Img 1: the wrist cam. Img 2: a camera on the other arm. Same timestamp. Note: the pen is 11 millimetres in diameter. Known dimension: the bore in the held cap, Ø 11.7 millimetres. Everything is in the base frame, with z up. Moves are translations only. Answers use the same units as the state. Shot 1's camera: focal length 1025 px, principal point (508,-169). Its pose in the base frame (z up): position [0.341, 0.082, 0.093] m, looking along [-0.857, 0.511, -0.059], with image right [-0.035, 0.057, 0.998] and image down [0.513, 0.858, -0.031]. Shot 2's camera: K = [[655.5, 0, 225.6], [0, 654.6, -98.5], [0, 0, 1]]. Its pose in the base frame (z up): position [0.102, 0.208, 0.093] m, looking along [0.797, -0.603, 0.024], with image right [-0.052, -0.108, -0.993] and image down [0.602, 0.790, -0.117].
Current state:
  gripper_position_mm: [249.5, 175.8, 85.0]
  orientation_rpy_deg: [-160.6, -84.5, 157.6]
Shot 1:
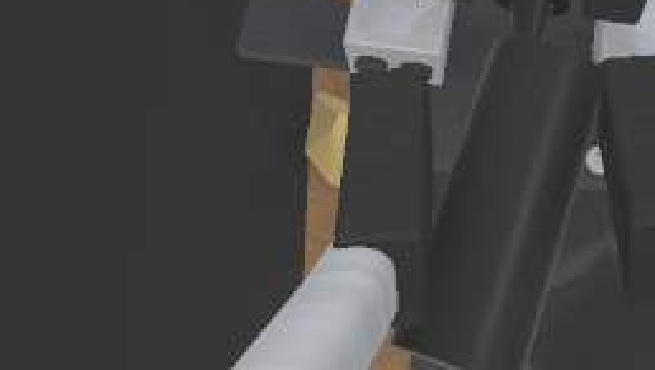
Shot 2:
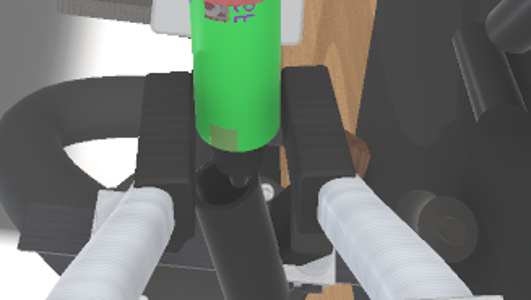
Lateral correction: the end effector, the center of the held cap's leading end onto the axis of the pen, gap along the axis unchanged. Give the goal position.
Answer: [248.6, 176.6, 81.8]
